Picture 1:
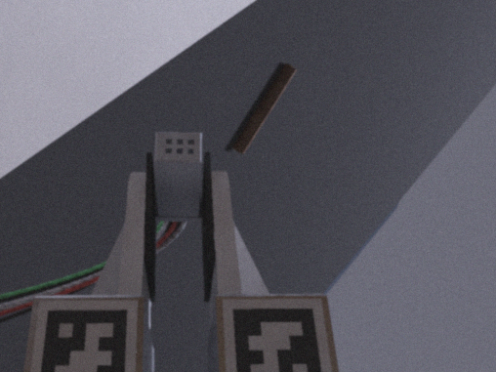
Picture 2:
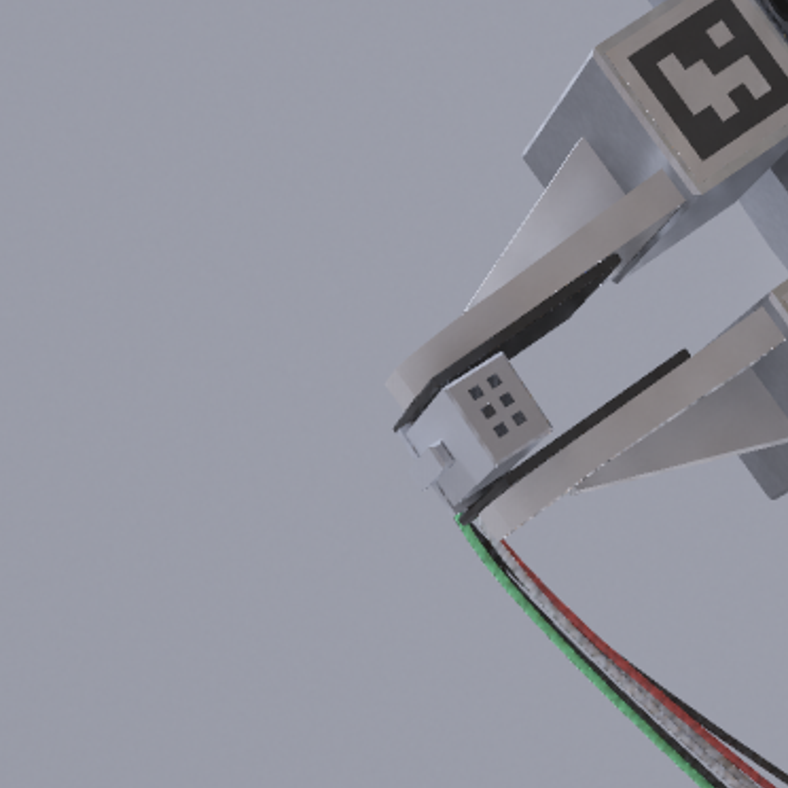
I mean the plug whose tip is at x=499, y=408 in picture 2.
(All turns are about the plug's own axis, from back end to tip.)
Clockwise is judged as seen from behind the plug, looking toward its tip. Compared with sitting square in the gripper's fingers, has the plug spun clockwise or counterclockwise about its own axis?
Counterclockwise

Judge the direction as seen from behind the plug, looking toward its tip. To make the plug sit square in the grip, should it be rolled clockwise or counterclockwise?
Clockwise

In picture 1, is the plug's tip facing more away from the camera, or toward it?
Toward
